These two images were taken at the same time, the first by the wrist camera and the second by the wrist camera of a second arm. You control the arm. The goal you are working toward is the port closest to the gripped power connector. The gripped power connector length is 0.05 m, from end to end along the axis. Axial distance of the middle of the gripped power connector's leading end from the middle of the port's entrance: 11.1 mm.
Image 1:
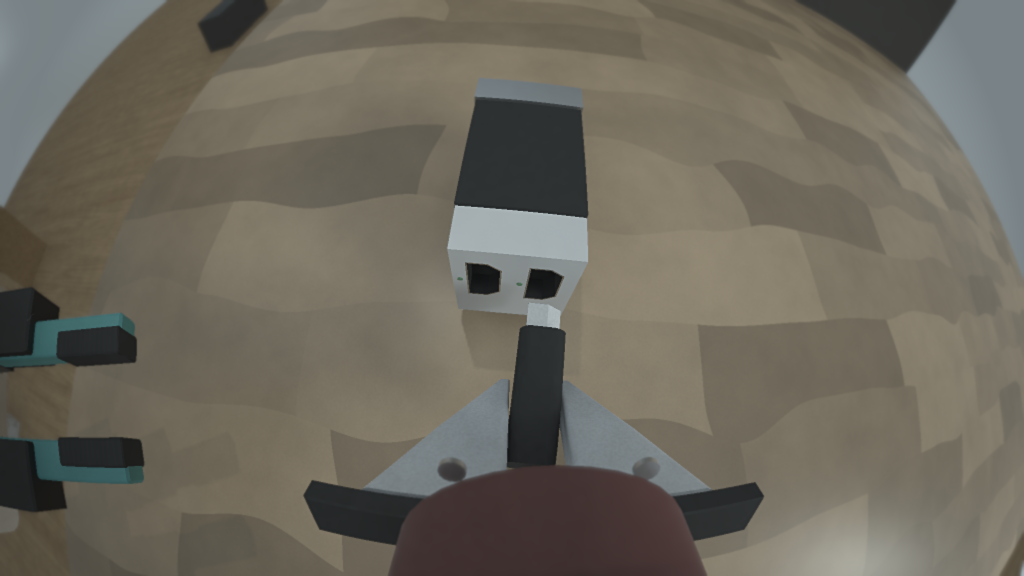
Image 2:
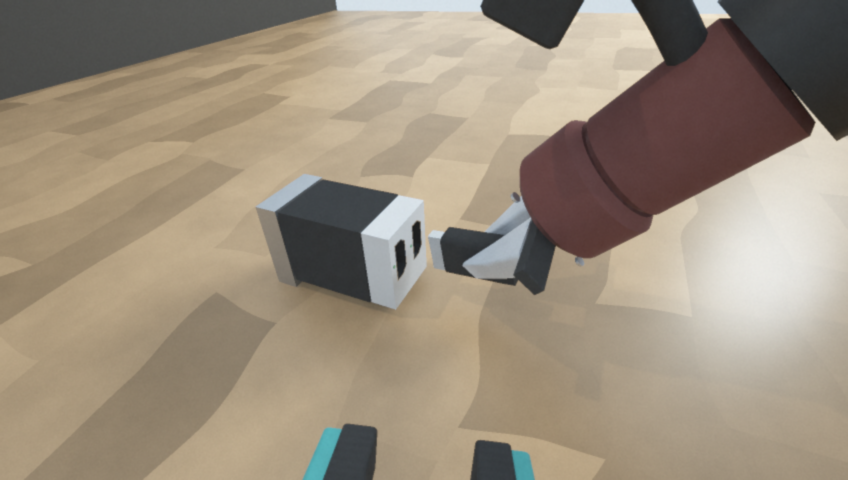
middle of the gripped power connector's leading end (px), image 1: (542, 320)
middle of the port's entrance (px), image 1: (543, 285)
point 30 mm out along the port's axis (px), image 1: (539, 370)
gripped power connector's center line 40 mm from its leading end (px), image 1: (531, 435)
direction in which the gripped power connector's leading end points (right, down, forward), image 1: [0.11, -0.85, 0.52]
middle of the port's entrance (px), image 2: (417, 238)
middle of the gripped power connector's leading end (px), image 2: (434, 247)
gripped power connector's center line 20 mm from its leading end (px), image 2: (465, 252)
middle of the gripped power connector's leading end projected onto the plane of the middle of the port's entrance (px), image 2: (417, 243)
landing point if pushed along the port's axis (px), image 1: (543, 290)

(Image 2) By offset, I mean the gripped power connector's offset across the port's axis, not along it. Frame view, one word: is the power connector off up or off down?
down

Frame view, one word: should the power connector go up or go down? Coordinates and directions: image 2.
up

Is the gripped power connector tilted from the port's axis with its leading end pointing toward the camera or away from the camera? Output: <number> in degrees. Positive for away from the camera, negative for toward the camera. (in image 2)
6

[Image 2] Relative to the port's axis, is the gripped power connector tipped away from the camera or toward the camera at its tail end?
toward

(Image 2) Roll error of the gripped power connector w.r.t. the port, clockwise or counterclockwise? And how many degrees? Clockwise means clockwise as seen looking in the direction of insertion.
counterclockwise, 3 degrees

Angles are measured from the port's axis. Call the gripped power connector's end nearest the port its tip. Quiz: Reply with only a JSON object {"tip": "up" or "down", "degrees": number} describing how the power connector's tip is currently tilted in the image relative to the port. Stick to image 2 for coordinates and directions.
{"tip": "down", "degrees": 3}

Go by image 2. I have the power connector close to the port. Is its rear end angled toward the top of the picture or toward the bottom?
Top

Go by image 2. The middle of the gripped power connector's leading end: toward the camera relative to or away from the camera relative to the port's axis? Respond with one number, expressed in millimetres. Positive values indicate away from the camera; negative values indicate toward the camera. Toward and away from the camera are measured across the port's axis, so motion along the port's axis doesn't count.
3

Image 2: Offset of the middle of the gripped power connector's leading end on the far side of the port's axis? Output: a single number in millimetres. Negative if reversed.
3

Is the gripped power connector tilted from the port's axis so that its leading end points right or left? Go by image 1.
right

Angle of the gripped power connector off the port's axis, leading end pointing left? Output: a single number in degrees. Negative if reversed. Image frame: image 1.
-2
